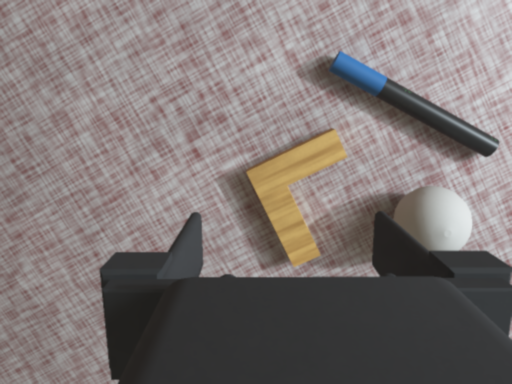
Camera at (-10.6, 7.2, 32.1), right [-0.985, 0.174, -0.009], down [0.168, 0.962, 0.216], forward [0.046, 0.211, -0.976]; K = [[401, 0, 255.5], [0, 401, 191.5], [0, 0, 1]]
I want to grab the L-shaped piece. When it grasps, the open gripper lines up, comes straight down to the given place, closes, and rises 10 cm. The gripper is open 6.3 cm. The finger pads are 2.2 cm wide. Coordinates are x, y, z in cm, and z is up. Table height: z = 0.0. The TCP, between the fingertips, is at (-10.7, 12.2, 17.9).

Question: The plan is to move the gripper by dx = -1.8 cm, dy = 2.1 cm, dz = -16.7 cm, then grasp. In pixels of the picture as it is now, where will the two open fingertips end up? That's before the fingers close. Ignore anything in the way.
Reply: (259, 190) and (339, 190)

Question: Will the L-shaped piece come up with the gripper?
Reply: No

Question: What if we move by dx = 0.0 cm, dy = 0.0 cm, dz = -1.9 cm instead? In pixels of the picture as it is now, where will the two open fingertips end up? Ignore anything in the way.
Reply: (209, 224) and (359, 223)

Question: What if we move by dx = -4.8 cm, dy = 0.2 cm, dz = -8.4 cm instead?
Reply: (305, 180) and (415, 179)

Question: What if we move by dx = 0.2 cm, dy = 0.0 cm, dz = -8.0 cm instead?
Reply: (218, 193) and (329, 193)

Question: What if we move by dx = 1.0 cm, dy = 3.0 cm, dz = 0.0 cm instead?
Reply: (194, 315) and (356, 315)
